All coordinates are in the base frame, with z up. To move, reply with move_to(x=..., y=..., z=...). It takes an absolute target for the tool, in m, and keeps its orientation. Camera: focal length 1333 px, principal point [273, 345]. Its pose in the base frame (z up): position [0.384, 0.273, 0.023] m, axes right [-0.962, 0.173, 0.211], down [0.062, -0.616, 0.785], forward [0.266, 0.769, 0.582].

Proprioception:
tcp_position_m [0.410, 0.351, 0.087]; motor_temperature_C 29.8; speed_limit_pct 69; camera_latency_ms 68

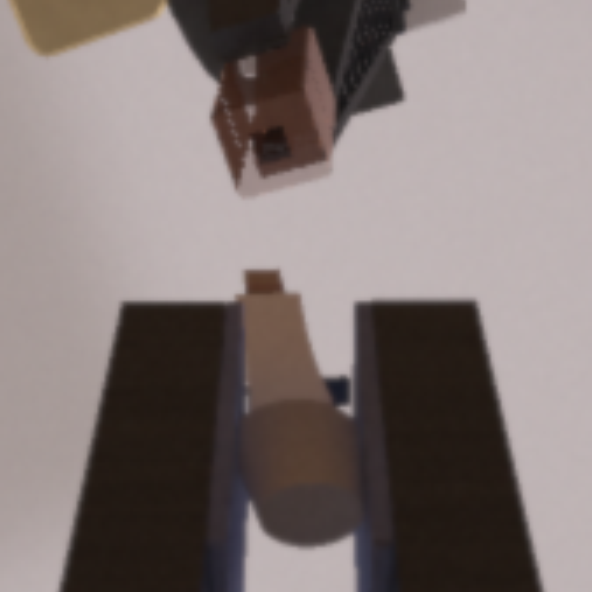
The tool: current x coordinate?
0.410 m
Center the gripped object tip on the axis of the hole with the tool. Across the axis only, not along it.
move_to(x=0.410, y=0.351, z=0.084)
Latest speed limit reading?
69%
